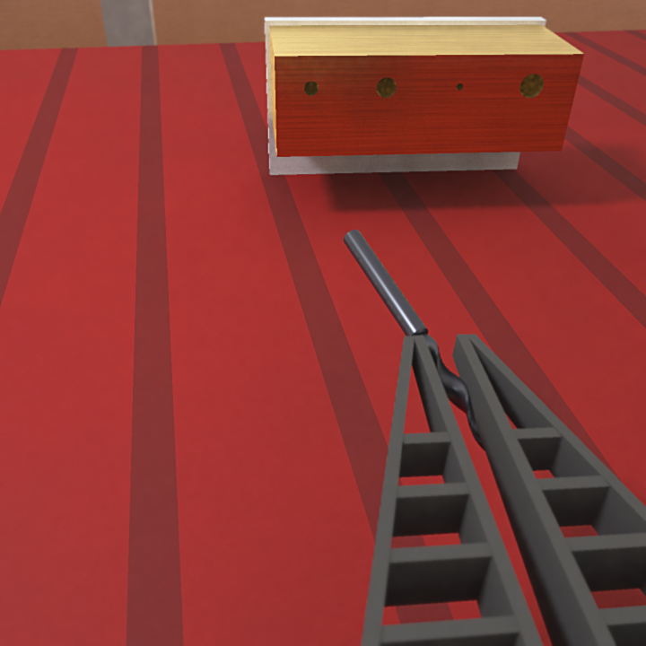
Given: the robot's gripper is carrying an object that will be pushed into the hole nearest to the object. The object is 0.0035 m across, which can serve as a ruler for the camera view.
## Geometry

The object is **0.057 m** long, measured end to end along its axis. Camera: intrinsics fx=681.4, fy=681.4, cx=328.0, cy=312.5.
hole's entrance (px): (311, 88)
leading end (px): (351, 236)
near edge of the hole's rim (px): (309, 81)
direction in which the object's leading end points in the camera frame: [-0.41, -0.70, 0.58]
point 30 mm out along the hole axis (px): (321, 126)
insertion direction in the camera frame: [-0.11, -0.58, 0.80]
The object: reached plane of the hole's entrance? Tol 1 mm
no
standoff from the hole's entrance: 87.8 mm
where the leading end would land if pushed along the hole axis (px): (310, 84)
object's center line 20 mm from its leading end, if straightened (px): (368, 298)
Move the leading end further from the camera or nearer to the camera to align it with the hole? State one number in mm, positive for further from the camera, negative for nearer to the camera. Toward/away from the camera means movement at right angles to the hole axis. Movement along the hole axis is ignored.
1.2
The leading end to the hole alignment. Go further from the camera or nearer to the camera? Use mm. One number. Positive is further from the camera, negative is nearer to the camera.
1.2
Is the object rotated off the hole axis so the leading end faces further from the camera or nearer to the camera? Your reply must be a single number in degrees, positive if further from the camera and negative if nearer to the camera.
-18
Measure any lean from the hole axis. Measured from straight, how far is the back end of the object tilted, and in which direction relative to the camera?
18°, away from the camera
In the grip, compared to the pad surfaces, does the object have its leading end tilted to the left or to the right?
left
